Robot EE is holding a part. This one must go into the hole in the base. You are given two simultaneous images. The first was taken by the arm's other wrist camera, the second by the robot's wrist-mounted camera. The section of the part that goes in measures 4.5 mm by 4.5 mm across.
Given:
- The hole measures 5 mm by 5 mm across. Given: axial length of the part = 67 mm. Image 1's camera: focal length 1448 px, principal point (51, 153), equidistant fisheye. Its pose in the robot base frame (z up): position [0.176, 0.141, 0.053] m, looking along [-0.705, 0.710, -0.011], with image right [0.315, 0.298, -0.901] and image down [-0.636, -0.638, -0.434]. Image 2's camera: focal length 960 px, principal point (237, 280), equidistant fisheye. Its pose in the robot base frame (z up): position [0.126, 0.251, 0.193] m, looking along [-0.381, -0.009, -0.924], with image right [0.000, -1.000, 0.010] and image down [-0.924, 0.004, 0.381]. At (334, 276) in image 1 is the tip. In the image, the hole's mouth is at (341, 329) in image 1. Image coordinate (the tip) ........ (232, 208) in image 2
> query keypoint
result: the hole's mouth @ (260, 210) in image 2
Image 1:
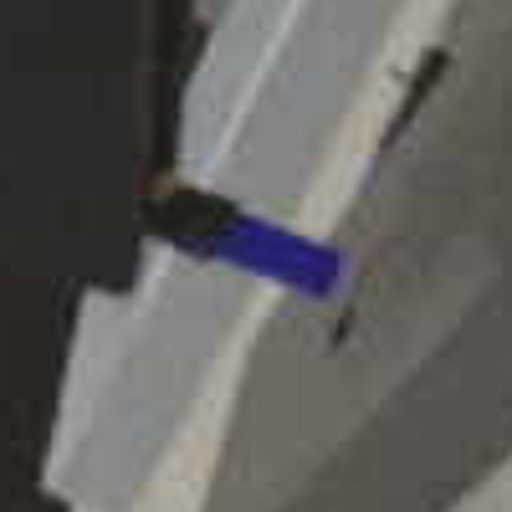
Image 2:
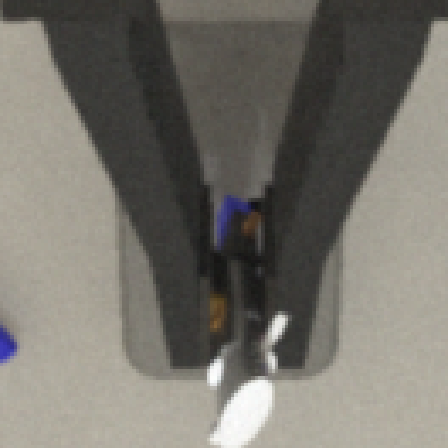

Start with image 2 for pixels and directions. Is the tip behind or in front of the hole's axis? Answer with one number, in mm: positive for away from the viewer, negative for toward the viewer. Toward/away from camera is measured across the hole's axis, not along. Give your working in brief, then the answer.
Image 2: tip at (232, 208), hole at (260, 210)
Image 1: tip at (334, 276), hole at (341, 329)
Let g be the gap along the axis, d the offset away from image 2's camera, and s the offset to the right in image 2
s ≈ -5.3 mm
In image 2 it looks -1.0 mm out along the axis: 0.32 g + 0.95 d + 0.04 s = -1.0
In image 1 it looks 3.1 mm out along the axis: 0.97 g + 0.16 d - 0.18 s = 3.1
Solving: g = 2.5 mm, d = -1.7 mm
=> -1.7
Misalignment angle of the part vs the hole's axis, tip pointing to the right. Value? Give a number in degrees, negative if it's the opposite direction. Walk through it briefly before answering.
Tip at (232, 208)
50 mm back along its center line: (240, 345)
If it were straight, that would be at (234, 318)
The difference has a component of 4.4 px to the right
At about 6.94 px/mm, that's 4.4 / 6.94 = 0.6 mm
Its tail end leans asin(0.6 / 50) = 1° that way, so its tip points to the left
=> -1
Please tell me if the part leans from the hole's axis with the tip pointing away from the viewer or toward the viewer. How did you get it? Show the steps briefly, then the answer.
If it were straight, the part would be seen about 18° from end-on
It's seen about 23° from end-on
Its tail end leans 23 - 18 = 5° away from the viewer, so its tip points toward the viewer
=> Toward
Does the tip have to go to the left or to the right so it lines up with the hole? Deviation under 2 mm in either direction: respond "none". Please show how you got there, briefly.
Tip at (232, 208), hole at (260, 210)
Gap along the axis ≈ 2.5 mm
Pushed straight in, it lands at (232, 204)
Its miss has a component of 27.2 px to the left
Scale that way ≈ 5.15 px/mm
Offset = 27.2 / 5.15 = 5.3 mm
=> Right
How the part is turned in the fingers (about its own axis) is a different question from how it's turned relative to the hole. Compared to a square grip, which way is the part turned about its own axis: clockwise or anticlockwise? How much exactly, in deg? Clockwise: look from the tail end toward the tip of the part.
Hard to tell from this view: probably between 57° clockwise and 21° clockwise. A closer look or another angle would help.
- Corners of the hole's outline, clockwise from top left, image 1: (355, 299), (348, 333), (326, 359), (334, 325)
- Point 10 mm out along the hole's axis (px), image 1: (257, 289)
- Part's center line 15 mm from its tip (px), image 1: (205, 226)
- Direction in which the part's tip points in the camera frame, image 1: [0.93, 0.36, -0.04]
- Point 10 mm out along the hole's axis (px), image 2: (262, 227)
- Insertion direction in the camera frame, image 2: [-0.01, -0.38, 0.92]
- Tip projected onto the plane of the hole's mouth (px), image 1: (354, 286)
